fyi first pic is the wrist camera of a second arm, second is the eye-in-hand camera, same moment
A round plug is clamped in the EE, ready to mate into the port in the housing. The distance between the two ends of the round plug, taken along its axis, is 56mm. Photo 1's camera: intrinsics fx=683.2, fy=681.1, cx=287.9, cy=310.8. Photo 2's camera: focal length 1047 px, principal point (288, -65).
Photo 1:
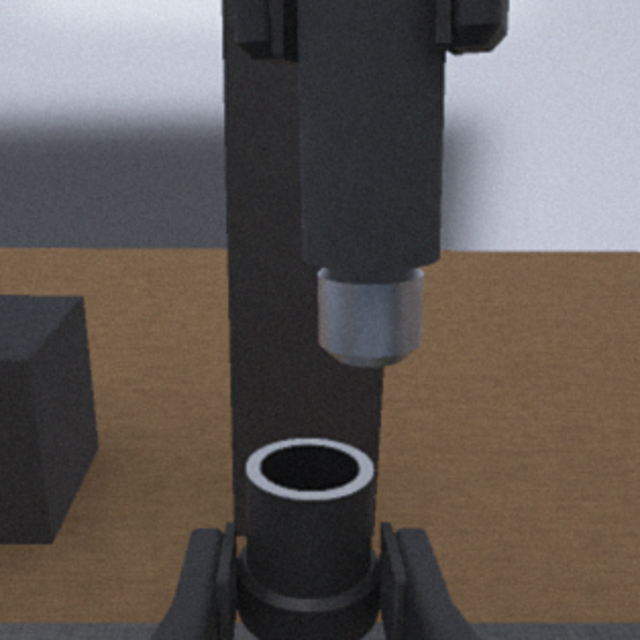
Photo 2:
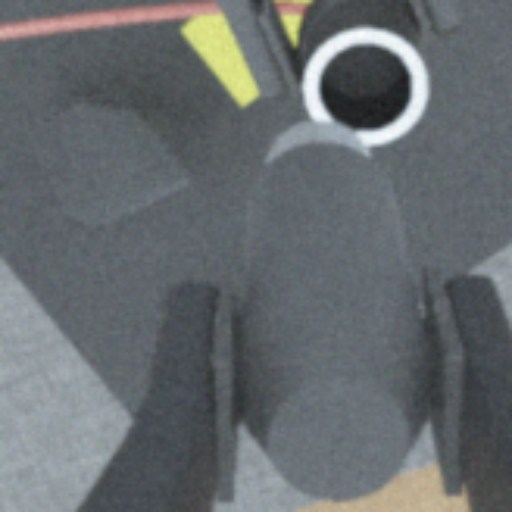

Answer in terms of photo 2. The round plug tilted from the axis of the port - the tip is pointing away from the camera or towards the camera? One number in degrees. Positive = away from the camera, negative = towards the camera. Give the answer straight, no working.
1
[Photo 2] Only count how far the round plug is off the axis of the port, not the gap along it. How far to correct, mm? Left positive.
-7.5 mm
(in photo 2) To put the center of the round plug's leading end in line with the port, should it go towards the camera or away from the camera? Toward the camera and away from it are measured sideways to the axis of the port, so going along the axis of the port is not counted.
Towards
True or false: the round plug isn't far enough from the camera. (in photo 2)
False
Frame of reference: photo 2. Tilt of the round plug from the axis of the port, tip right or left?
Left
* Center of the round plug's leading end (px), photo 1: (370, 355)
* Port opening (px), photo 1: (309, 466)
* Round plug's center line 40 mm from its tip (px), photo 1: (371, 53)
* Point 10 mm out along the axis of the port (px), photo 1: (310, 402)
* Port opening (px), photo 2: (365, 87)
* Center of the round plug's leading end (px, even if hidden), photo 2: (318, 163)
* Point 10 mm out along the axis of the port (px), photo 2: (369, 113)
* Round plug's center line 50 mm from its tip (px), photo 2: (335, 397)
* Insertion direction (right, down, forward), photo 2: [0.02, -0.23, 0.97]
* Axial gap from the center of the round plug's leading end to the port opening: 16.6 mm
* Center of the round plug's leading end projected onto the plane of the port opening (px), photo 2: (317, 115)
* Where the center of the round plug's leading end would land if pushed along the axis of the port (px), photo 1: (366, 462)
